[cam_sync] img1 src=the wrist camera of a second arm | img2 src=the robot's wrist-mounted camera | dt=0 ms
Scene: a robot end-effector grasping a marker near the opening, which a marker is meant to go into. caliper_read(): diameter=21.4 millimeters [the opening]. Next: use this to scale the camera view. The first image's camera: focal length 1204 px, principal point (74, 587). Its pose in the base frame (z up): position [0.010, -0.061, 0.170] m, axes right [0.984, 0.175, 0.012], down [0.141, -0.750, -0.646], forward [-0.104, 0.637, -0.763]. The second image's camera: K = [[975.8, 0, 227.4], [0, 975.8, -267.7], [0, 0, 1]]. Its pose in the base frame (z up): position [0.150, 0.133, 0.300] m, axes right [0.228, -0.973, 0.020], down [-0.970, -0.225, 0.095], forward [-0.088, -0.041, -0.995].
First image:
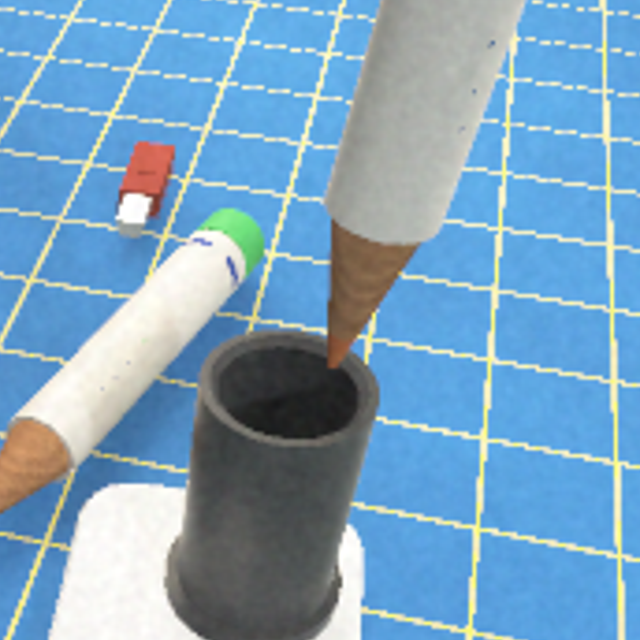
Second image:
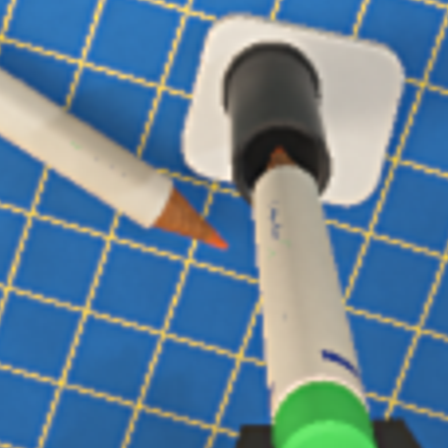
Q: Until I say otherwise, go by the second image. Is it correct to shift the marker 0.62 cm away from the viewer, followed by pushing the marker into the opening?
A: No. Tilt the marker's rear end 5° away from the viewer, pivoting on its leading end. Then make that move, and guide it straight in.
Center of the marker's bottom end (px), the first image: (331, 365)
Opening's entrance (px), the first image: (289, 385)
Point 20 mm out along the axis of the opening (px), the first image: (310, 272)
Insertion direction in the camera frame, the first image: [-0.01, 0.65, 0.76]
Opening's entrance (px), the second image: (281, 167)
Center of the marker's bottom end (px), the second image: (278, 150)
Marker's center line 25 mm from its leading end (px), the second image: (285, 196)
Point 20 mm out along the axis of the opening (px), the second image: (287, 211)
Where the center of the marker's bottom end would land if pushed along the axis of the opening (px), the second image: (278, 145)
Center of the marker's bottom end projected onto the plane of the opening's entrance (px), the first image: (328, 379)

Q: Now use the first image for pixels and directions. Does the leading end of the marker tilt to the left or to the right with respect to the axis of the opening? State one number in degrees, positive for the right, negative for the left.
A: -5

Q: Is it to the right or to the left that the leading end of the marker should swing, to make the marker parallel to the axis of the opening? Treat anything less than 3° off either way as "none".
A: Right
